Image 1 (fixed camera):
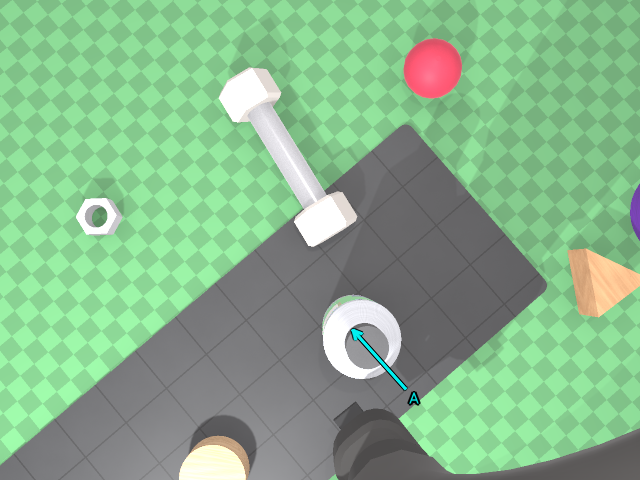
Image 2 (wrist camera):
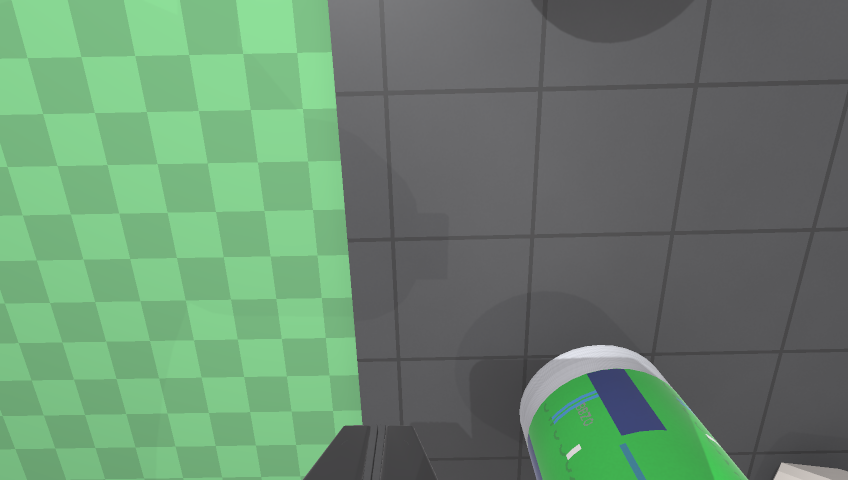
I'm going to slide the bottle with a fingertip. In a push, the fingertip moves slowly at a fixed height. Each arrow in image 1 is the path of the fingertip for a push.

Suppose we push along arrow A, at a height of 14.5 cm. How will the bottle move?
It starts to tip over.

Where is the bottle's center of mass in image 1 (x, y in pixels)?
[358, 333]
